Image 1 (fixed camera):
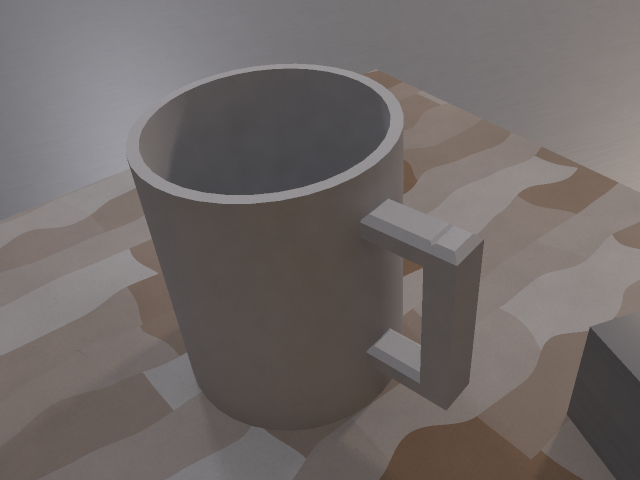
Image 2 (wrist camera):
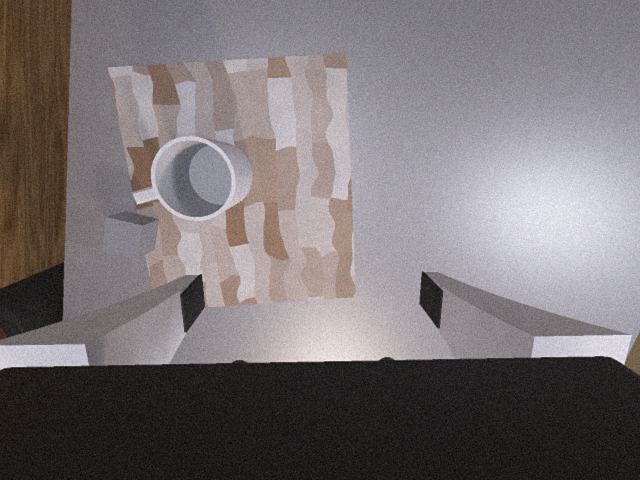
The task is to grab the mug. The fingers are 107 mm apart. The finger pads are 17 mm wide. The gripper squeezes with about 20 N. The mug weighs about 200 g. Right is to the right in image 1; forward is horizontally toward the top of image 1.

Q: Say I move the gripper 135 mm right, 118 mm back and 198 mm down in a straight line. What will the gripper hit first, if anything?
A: Nothing
